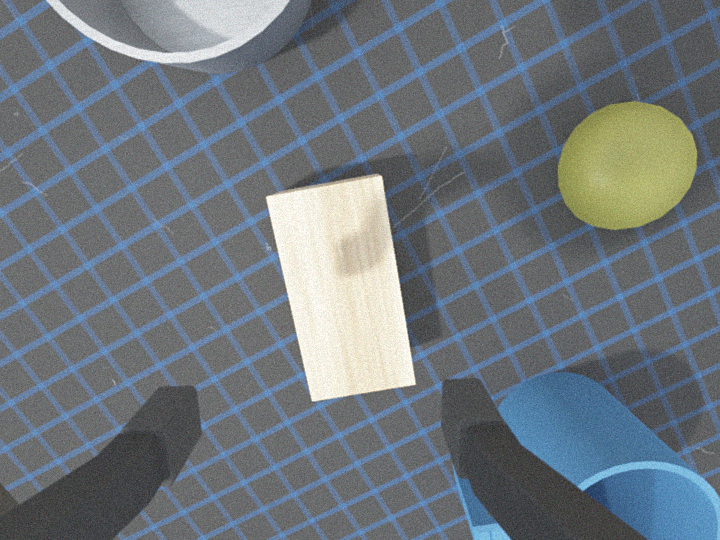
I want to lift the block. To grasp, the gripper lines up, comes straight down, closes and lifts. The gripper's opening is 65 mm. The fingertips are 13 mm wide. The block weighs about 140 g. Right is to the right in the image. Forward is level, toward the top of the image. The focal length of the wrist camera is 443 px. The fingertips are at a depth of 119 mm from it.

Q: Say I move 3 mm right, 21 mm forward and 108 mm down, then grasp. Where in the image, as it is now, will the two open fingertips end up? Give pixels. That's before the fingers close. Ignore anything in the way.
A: (277, 253) and (408, 249)

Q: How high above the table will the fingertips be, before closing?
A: 27 mm

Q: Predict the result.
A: It's held firmly, and lifts cleanly.
